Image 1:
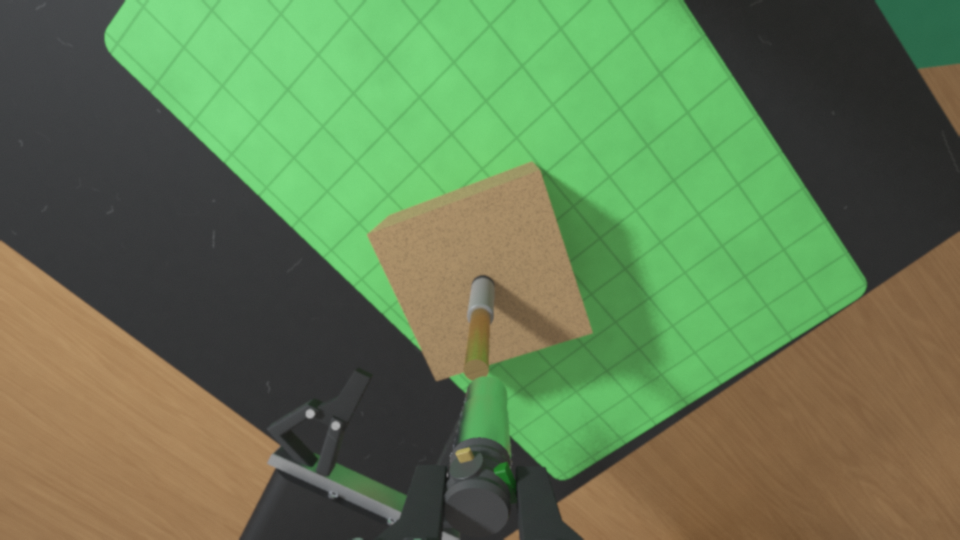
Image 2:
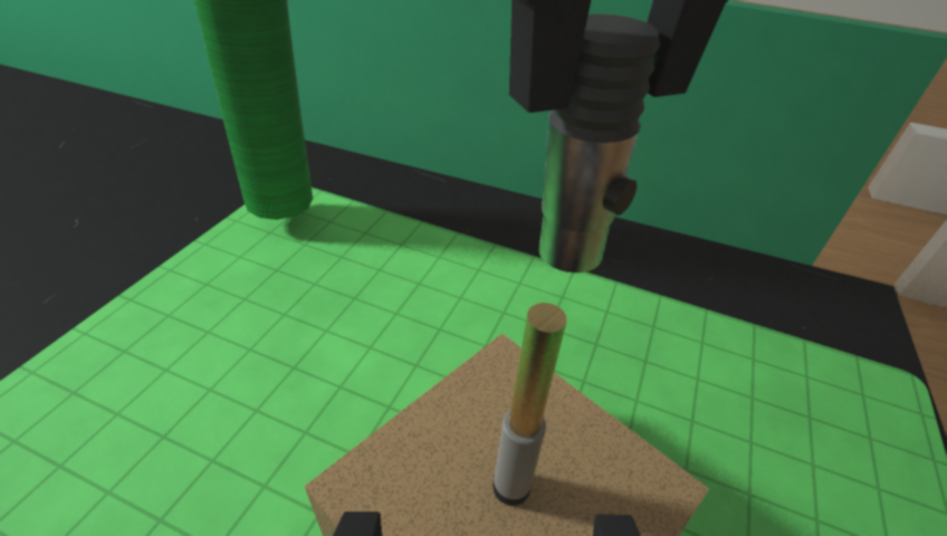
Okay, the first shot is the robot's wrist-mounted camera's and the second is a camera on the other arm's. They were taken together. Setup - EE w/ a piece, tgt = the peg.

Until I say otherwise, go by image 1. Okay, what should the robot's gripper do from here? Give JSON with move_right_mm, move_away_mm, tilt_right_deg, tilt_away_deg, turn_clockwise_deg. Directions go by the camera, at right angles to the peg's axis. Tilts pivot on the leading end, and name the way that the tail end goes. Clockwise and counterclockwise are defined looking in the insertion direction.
{"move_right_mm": -5.3, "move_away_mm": 2.7, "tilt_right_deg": 2, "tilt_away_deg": 1, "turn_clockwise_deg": 0}
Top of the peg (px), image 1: (476, 370)
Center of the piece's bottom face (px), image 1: (486, 393)
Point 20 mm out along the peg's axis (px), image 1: (473, 396)
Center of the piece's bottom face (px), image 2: (570, 252)
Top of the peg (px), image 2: (546, 317)
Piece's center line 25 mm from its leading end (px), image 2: (584, 172)
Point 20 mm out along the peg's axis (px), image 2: (557, 266)
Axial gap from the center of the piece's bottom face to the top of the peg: 2.10 cm
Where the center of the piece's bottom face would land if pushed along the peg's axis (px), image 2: (558, 306)
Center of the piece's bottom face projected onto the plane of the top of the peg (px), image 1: (487, 366)
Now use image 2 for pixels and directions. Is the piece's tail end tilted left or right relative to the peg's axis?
Left
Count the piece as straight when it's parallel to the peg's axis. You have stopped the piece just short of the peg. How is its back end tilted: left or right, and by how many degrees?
Left, 2°
